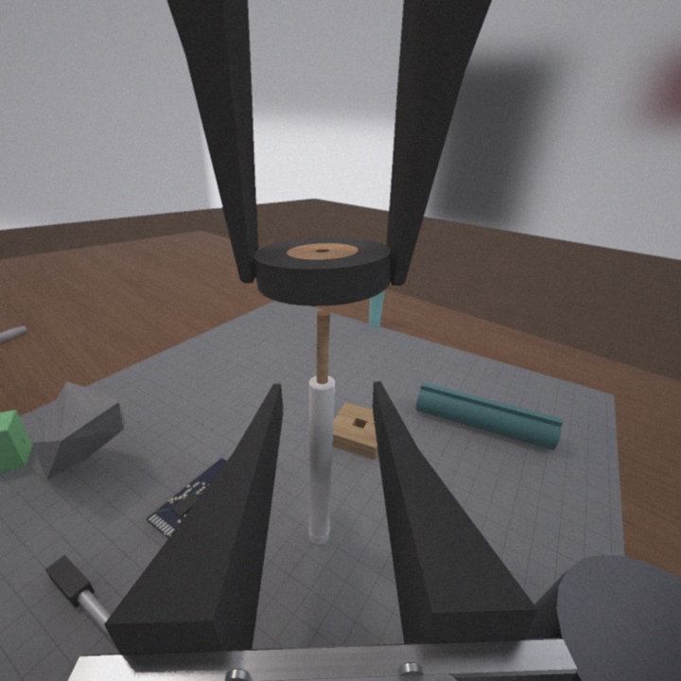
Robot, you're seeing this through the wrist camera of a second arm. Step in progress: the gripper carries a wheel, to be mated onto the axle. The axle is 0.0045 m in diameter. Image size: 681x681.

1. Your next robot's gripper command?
Tilt the wheel's back end 4° to the right and 2° nearer to the camera, pivoting on its leading end. Then guide it straight on.

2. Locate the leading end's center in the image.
(324, 283)

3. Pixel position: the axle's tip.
(323, 313)

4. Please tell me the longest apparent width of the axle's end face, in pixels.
13

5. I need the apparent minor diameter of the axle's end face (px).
5

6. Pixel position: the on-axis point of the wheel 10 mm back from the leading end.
(322, 253)

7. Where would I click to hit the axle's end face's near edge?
(323, 315)

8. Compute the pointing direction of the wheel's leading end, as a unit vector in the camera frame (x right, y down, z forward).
[0.03, 0.90, 0.44]

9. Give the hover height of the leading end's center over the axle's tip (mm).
10

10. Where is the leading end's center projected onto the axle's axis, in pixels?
(324, 283)

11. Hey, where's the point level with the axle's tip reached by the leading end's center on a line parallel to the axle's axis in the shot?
(323, 313)

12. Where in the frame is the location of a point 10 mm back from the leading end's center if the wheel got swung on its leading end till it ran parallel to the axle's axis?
(324, 253)

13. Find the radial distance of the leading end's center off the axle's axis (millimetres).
0
